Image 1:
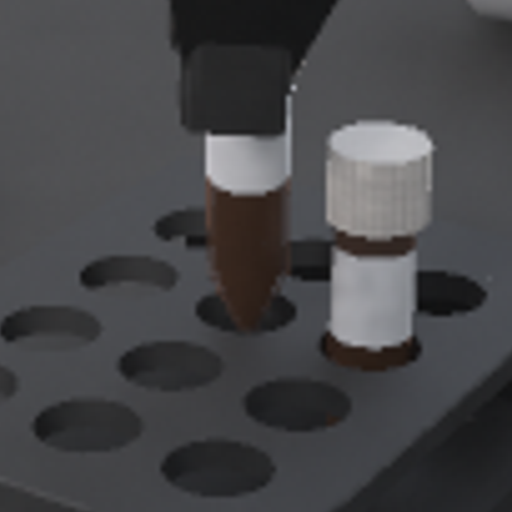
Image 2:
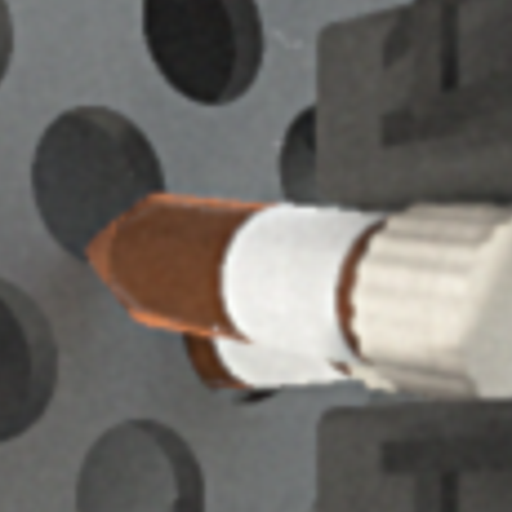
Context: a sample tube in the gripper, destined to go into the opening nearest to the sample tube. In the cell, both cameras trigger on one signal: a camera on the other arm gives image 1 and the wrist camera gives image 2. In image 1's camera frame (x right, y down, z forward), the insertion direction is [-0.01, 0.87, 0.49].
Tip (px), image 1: (247, 326)
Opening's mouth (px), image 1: (246, 310)
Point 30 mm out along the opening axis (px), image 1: (252, 70)
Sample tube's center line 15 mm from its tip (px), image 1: (248, 221)
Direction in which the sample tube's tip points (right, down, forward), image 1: [0.02, 0.76, 0.65]
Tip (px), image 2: (100, 251)
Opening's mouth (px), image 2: (100, 186)
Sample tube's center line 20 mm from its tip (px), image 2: (264, 275)
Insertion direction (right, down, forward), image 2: [-0.68, 0.00, 0.73]
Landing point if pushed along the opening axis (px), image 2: (97, 252)
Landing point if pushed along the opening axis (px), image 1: (247, 329)

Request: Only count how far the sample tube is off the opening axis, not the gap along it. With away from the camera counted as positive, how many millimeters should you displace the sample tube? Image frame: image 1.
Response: 4.9 mm

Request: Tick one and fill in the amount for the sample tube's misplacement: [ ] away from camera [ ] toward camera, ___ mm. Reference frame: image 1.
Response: Toward camera, 4.9 mm

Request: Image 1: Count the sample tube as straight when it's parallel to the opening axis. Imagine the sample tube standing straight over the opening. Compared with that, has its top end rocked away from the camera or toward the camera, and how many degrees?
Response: Toward the camera, 11 degrees.

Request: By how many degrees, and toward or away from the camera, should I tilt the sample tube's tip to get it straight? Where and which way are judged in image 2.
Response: 5 degrees, toward the camera.
